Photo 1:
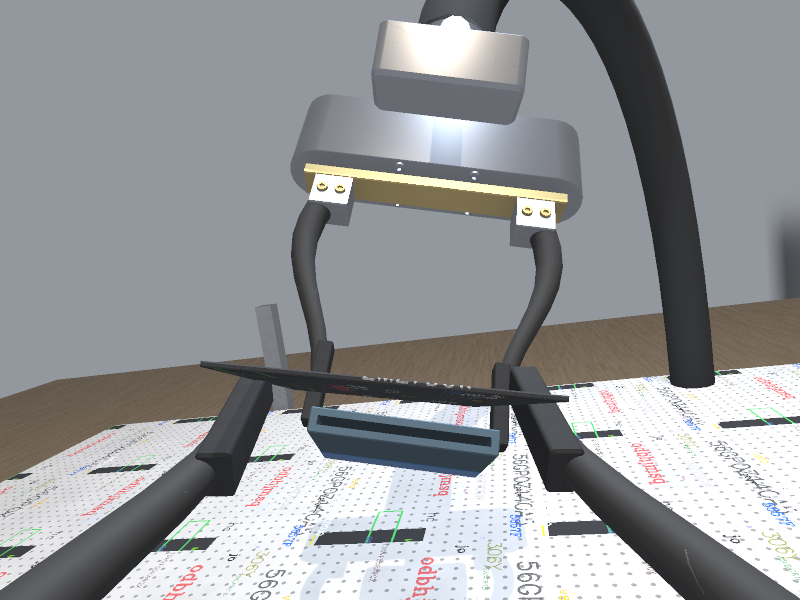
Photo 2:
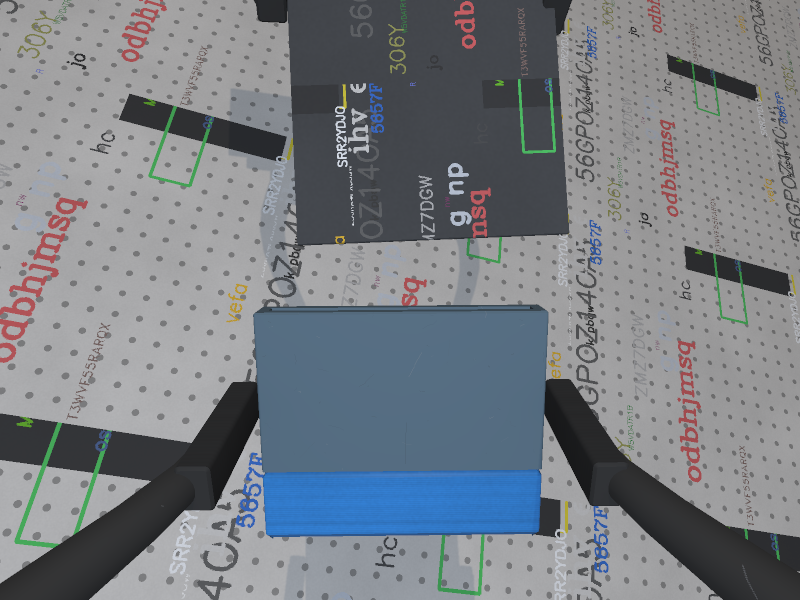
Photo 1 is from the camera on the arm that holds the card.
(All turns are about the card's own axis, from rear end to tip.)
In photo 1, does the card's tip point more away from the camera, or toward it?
Away
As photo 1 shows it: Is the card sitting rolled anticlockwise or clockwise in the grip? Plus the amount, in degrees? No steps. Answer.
Clockwise, 5.8 deg
